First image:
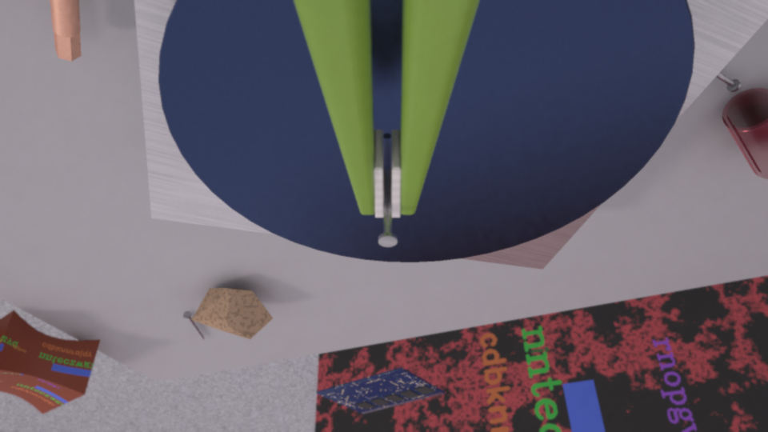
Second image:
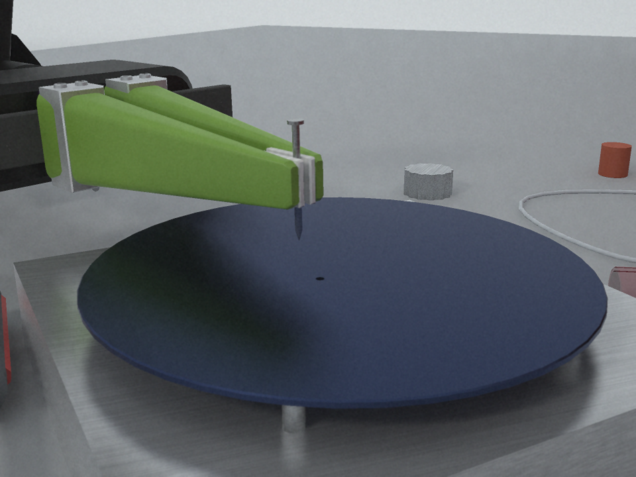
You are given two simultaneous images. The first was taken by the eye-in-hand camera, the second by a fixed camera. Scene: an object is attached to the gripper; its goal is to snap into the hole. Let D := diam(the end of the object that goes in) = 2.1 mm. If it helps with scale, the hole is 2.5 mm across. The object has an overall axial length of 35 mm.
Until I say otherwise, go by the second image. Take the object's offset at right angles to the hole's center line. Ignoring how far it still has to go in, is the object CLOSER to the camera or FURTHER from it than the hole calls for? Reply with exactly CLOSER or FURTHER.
FURTHER

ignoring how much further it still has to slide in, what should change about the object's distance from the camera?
make it closer

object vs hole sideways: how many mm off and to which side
6 mm, left

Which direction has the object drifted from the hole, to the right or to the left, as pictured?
It has drifted to the left.

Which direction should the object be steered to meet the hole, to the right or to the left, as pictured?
It should be steered to the right.
